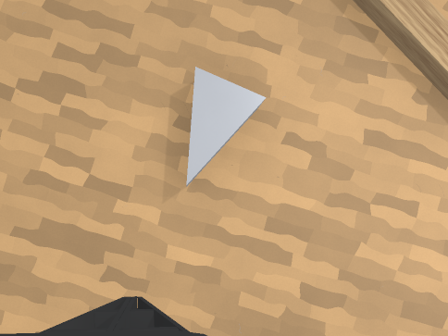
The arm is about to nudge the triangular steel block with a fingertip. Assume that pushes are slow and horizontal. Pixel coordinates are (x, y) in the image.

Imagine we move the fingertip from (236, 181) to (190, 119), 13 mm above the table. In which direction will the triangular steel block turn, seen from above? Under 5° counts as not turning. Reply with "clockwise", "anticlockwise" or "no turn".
clockwise
